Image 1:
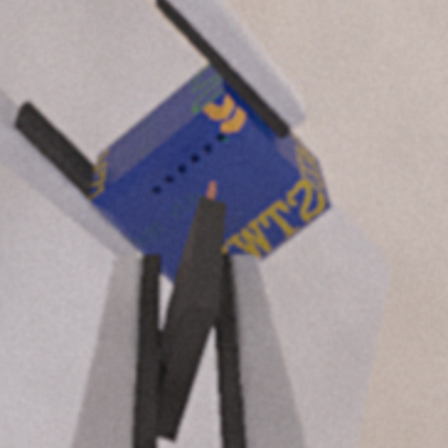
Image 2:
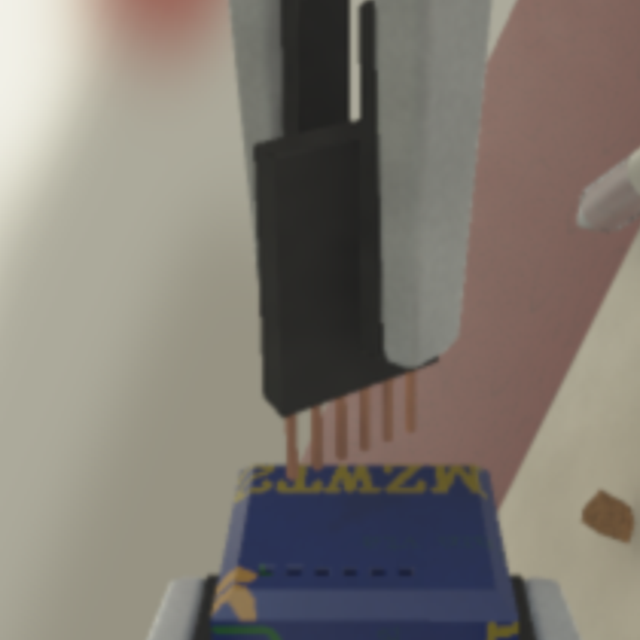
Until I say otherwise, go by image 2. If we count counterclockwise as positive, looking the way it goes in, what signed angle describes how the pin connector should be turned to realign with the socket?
-32°
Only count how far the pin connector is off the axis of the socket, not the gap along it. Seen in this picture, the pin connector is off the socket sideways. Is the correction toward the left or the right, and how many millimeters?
Toward the left, 2 mm
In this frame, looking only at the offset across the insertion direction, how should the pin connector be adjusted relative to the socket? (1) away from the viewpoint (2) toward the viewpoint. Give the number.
2
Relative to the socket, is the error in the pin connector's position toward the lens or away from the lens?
Away from the lens
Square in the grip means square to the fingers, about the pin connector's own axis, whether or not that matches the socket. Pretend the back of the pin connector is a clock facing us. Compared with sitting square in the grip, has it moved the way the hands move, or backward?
It has moved the way the hands move, 17°.
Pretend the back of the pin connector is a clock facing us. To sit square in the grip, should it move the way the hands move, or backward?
It should move backward, 17°.
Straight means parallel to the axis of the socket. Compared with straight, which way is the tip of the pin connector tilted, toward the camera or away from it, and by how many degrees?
Away from the camera, 7°
